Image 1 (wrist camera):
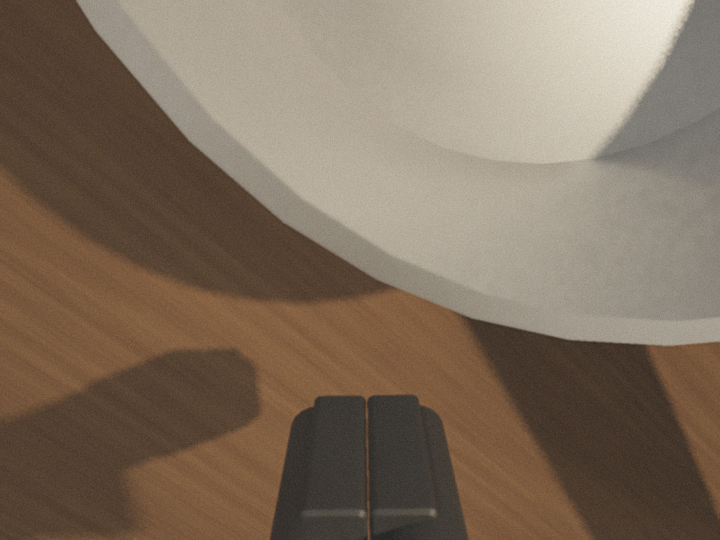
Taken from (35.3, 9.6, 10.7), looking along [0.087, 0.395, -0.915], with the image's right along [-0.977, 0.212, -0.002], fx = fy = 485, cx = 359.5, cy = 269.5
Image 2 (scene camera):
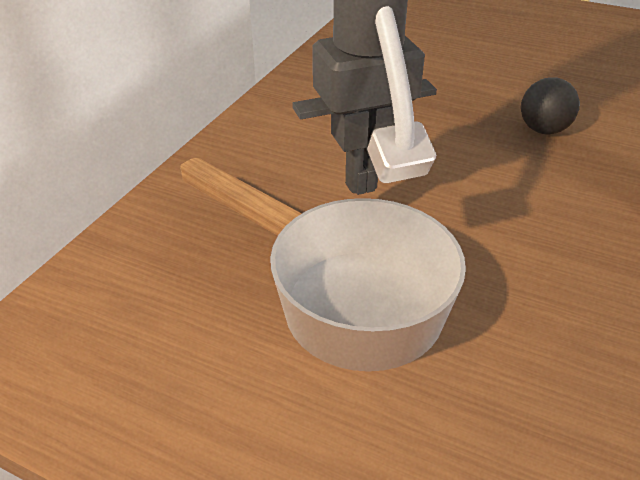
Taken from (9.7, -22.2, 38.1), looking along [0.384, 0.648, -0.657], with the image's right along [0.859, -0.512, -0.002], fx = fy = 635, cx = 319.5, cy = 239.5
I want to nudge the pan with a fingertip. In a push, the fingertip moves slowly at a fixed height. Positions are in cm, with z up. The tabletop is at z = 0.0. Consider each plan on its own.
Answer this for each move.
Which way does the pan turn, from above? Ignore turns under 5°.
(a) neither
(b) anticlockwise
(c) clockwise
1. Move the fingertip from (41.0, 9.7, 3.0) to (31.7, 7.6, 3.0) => a
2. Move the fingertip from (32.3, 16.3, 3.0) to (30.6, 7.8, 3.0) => a
